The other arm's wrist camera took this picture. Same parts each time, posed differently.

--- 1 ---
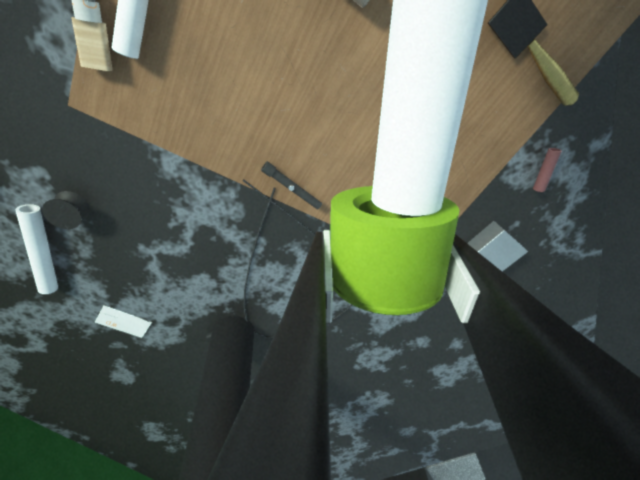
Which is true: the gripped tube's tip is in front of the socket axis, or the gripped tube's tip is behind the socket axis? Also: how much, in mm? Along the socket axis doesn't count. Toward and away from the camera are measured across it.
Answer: 1 mm in front
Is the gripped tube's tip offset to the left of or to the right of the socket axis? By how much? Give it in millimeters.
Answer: 3 mm right
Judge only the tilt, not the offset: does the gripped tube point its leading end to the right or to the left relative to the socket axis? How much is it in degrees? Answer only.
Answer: 2° left
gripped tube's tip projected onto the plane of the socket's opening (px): [405, 206]
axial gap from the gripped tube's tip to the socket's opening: 1 mm

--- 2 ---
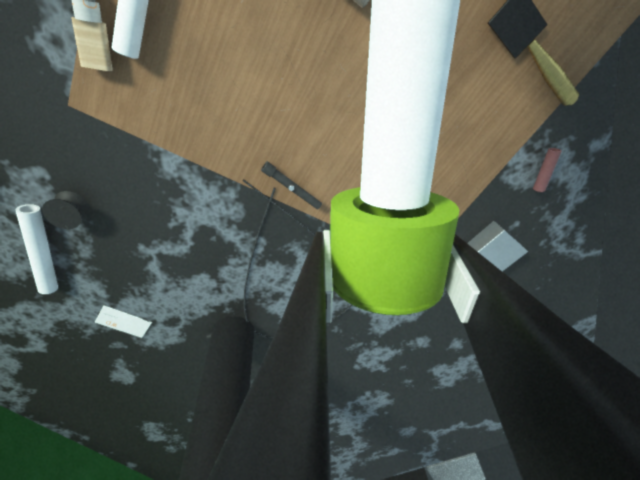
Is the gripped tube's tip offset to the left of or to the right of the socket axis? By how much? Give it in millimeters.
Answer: 0 mm
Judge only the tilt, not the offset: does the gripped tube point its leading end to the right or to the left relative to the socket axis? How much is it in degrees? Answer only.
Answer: 0°
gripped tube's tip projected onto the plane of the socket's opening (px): [393, 203]
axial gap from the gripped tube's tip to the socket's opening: 2 mm

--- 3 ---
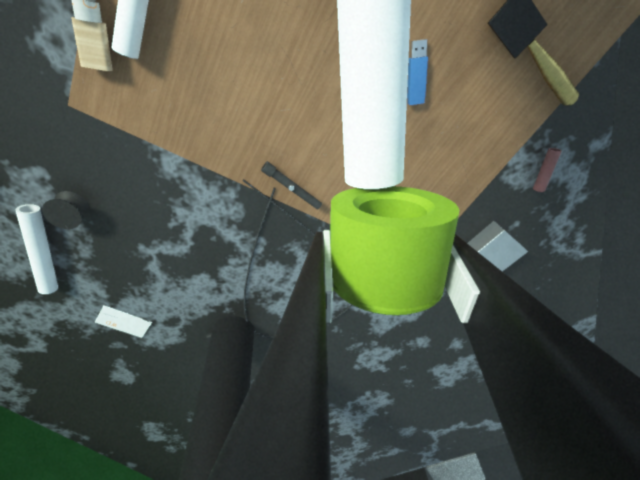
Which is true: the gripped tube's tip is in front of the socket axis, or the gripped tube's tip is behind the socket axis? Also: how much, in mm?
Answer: 15 mm behind
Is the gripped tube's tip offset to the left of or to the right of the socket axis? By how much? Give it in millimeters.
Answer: 6 mm left
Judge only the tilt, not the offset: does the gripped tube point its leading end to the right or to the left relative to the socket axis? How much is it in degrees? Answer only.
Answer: 4° right
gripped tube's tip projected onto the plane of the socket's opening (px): [373, 186]
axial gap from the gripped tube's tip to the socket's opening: 2 mm

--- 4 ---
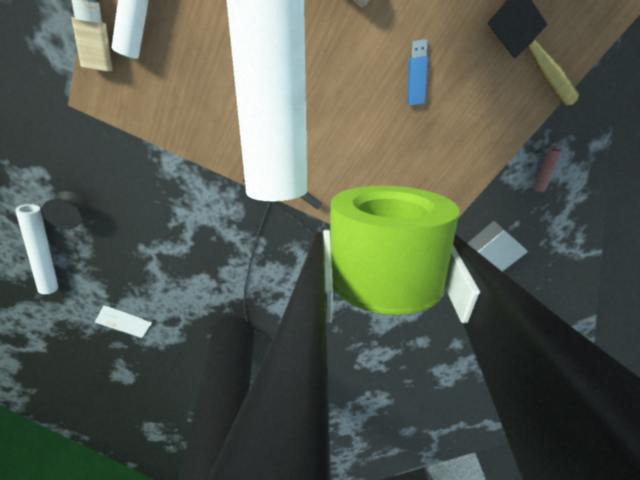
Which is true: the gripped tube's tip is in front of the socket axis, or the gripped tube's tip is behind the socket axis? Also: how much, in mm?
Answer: 8 mm behind
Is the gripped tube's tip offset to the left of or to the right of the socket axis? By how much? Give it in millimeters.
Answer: 31 mm left
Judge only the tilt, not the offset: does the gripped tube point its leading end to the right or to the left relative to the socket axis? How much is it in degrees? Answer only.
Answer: 0°
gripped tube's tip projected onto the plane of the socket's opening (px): [277, 192]
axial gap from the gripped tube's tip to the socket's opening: 0 mm

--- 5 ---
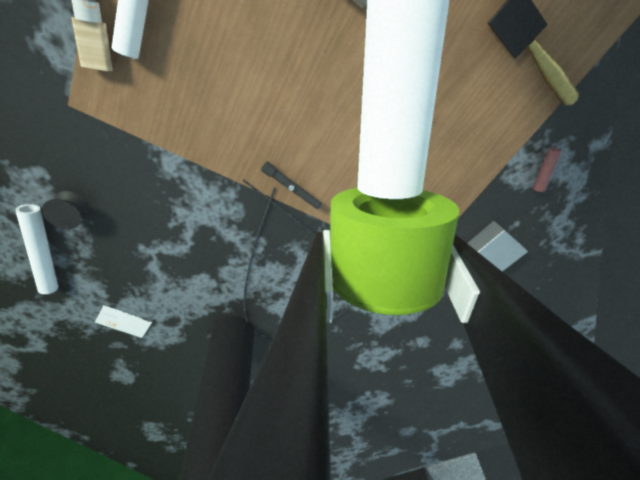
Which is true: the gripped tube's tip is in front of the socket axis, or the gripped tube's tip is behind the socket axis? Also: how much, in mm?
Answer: 6 mm behind
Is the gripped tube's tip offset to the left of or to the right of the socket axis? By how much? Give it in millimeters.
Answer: 1 mm left
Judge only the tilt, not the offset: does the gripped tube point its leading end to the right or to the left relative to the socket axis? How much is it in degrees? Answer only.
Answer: 0°
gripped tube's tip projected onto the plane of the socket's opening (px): [388, 196]
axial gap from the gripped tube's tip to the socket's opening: 2 mm

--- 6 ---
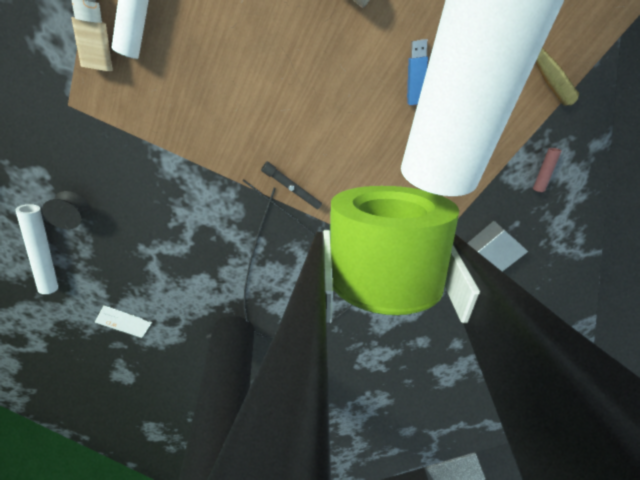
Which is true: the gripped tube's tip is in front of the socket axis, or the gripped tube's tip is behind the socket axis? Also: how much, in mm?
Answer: 4 mm in front
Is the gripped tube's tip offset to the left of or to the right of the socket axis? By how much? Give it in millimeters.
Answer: 10 mm right
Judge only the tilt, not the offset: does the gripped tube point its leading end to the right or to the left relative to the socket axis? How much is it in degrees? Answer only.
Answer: 9° left
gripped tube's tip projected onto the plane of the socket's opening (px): [432, 212]
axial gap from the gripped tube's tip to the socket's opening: 9 mm

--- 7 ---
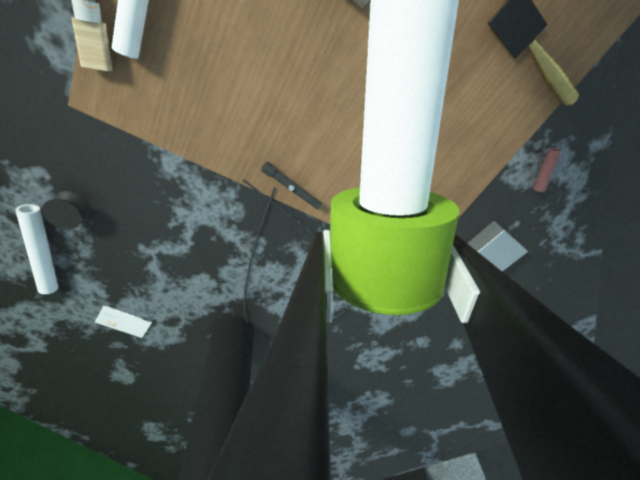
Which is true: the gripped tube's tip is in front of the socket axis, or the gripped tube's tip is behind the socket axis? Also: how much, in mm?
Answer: 0 mm
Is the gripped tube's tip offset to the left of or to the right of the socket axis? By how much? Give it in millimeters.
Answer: 0 mm
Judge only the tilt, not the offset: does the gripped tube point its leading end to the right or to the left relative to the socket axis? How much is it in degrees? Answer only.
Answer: 0°
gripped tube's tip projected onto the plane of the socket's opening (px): [392, 203]
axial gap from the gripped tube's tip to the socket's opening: 0 mm

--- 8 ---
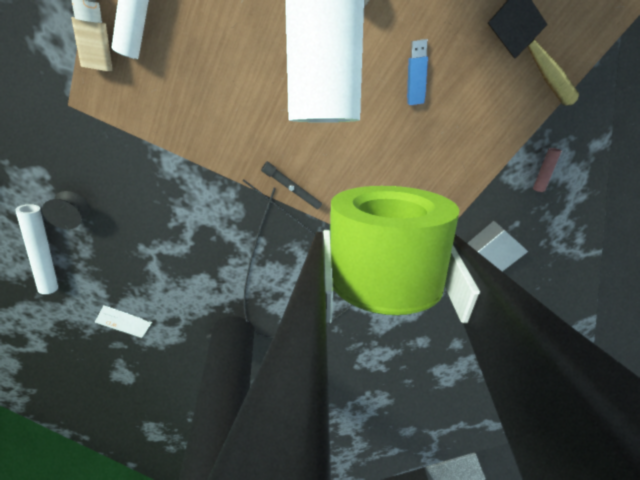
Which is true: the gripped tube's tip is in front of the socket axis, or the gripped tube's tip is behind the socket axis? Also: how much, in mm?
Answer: 1 mm behind
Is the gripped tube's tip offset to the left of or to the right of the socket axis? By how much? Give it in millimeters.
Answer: 18 mm left
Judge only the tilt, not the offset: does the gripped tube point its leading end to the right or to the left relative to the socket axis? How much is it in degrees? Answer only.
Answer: 1° right
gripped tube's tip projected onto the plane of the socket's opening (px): [323, 199]
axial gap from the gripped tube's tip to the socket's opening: 20 mm
